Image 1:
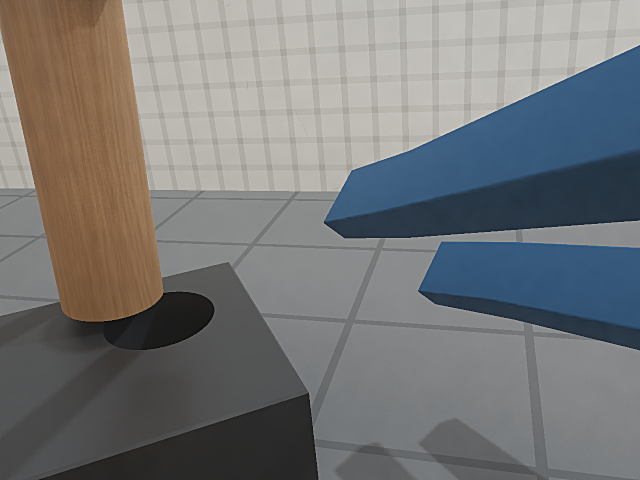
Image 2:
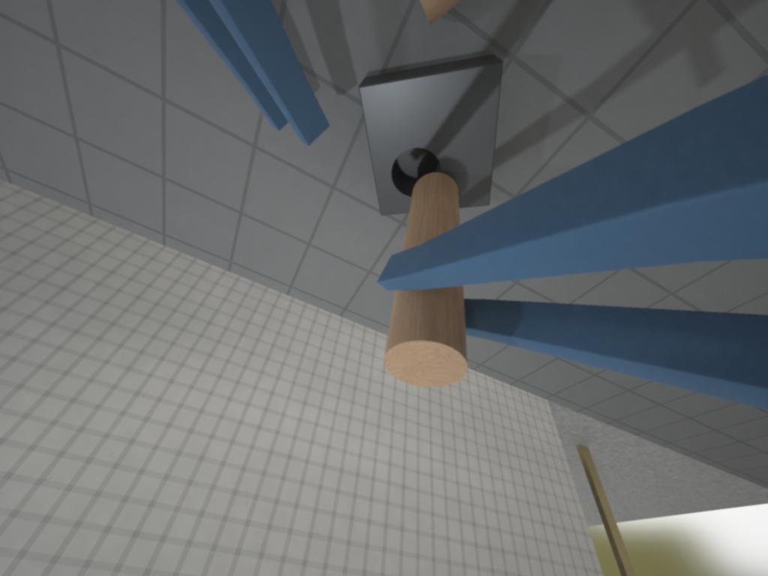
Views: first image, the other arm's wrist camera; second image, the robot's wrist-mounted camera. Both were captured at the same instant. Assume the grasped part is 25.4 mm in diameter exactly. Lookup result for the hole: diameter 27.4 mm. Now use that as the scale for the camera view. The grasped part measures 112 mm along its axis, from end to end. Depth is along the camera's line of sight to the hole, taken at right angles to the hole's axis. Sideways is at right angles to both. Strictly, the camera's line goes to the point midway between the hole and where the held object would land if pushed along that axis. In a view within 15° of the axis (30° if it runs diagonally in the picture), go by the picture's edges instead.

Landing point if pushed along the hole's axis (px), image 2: (434, 192)
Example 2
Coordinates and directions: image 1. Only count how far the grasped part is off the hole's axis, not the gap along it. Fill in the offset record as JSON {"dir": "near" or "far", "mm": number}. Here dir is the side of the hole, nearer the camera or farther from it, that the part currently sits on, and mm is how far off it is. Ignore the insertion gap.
{"dir": "far", "mm": 12}
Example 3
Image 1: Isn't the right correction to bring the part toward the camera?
Yes
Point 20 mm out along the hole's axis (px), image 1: (143, 246)
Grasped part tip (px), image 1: (113, 296)
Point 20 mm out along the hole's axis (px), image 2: (415, 189)
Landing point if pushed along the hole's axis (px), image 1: (116, 307)
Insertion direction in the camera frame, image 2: [0.10, -0.69, 0.72]
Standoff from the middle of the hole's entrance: 3 mm
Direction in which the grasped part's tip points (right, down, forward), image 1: [0.03, 0.92, 0.38]
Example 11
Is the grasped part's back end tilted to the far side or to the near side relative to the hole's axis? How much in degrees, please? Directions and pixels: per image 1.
0 degrees
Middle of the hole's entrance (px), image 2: (416, 173)
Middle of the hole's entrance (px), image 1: (159, 318)
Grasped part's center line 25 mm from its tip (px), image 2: (433, 217)
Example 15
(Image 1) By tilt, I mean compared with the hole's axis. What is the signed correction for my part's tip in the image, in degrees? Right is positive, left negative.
4°
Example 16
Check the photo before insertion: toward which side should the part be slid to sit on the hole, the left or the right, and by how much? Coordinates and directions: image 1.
The right, 10 mm
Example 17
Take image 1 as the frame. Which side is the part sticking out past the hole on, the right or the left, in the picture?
left
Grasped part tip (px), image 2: (435, 194)
